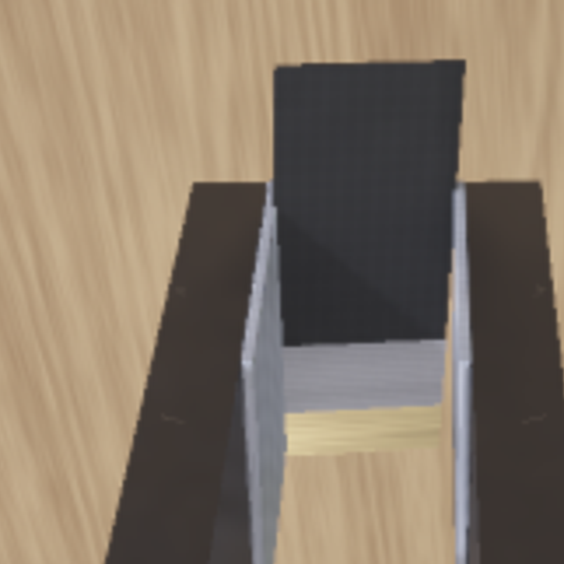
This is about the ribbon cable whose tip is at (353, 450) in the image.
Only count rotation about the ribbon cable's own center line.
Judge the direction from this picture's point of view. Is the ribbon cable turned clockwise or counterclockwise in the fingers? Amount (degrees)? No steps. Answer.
Counterclockwise, 11°
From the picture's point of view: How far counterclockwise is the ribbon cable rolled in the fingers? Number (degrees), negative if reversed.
+11
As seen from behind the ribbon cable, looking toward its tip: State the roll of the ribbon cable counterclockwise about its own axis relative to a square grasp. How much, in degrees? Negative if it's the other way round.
+11
